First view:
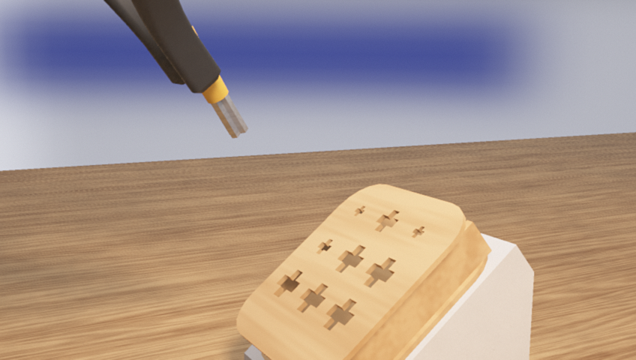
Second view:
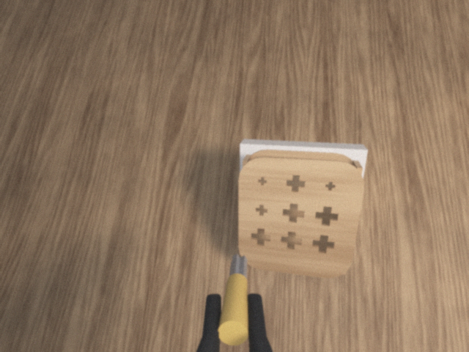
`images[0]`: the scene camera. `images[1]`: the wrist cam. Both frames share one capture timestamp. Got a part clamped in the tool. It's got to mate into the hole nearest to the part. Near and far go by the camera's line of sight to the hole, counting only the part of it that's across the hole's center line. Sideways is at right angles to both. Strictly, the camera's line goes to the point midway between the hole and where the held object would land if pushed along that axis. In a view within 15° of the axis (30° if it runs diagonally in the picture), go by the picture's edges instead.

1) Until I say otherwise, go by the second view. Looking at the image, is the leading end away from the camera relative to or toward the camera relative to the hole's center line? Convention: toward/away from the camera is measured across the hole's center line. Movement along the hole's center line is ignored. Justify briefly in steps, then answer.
The second view: leading end at (239, 260), hole at (261, 210)
The first view: leading end at (239, 132), hole at (324, 246)
Let g be the gap along the axis, d the offset away from the second view's camera, and s the offset to the right in the second view
s ≈ -3.7 mm
In the second view it looks 24.0 mm out along the axis: 0.47 g + 0.88 d + 0.02 s = 24.0
In the first view it looks 49.5 mm out along the axis: 0.88 g - 0.48 s = 49.5
Solving: g = 54.2 mm, d = -1.6 mm
=> Toward
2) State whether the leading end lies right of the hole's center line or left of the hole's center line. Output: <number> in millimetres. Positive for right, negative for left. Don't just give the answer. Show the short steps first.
Leading end at (239, 260), hole at (261, 210)
Gap along the axis ≈ 54.4 mm
Pushed straight in, it lands at (256, 206)
Its miss has a component of 6.1 px left
Scale that way ≈ 1.64 px/mm
Offset = 6.1 / 1.64 = 3.7 mm
=> -3.7
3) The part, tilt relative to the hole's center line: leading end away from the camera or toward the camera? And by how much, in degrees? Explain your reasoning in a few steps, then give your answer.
If it were straight, the part would be seen about 38° from end-on
It's seen about 32° from end-on
Its back end leans 38 - 32 = 6° toward the camera, so its leading end points away from the camera
=> Away, 6 degrees
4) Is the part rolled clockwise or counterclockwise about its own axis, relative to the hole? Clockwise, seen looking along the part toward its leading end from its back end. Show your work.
Across its leading end, its midline runs from (232, 263) to (245, 257)
Matched to the hole, that would run from (231, 260) to (247, 260)
So it's rolled about 32° counterclockwise
=> Counterclockwise
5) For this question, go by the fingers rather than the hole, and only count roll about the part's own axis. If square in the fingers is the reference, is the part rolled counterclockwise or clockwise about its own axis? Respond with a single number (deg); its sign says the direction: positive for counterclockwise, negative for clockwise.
31
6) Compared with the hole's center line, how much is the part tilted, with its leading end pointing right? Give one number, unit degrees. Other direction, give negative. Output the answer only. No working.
-7
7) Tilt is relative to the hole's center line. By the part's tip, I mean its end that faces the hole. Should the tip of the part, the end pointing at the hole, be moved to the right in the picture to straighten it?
Yes
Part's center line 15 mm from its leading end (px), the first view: (218, 97)
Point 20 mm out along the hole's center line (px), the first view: (294, 208)
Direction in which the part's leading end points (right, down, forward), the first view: [0.42, 0.75, 0.52]
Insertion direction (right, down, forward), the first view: [0.55, 0.72, 0.42]
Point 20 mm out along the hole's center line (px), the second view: (257, 226)
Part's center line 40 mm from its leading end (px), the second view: (233, 331)
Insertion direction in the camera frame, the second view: [0.21, -0.35, 0.91]
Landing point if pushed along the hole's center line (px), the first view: (325, 239)
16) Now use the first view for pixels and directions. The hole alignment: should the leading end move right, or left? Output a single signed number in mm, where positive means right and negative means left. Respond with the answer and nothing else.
-1.7
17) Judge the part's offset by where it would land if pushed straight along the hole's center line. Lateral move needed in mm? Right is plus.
-1.7 mm
